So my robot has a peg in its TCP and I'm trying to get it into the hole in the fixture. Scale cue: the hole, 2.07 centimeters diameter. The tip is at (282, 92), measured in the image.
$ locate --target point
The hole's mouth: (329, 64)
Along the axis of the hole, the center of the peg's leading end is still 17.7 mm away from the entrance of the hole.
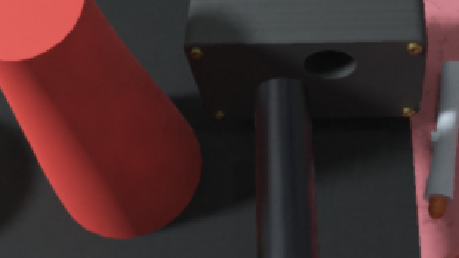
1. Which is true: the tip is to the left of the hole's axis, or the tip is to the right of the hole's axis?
Left

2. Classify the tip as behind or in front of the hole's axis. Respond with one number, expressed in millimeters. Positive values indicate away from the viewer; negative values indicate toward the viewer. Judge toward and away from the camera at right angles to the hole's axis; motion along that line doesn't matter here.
-8.5

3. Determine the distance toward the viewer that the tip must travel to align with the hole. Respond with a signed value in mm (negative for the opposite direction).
-8.5

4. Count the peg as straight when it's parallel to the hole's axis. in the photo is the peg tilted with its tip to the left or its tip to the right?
left

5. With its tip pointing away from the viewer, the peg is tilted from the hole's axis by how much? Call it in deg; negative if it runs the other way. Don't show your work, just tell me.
0
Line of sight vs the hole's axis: 58 degrees
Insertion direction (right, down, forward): [0.01, -0.79, 0.61]
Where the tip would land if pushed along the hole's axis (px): (284, 52)
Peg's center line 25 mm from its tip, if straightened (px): (279, 153)
